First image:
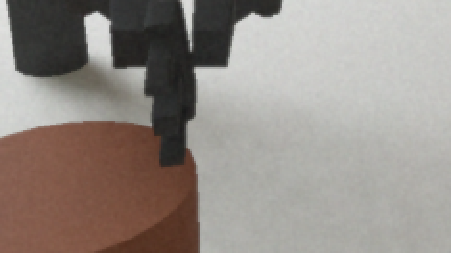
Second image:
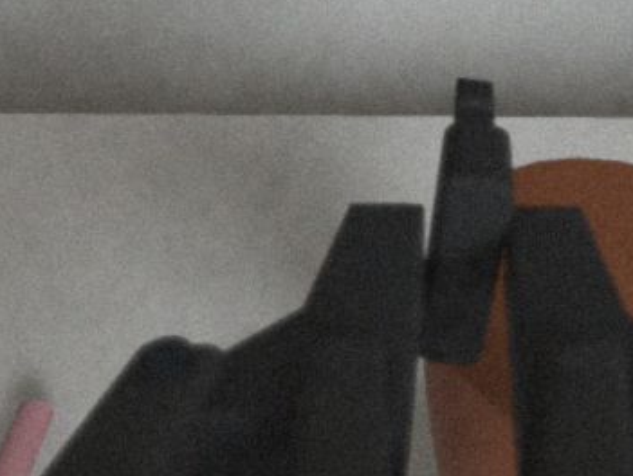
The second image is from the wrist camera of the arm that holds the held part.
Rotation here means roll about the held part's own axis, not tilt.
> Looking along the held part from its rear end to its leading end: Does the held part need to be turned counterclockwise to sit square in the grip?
yes
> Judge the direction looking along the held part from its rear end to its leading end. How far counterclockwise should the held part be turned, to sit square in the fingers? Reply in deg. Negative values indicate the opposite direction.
+7
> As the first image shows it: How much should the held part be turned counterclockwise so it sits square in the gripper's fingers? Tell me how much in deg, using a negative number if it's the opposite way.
-7
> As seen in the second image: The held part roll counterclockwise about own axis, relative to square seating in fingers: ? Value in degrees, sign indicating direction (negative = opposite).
-7
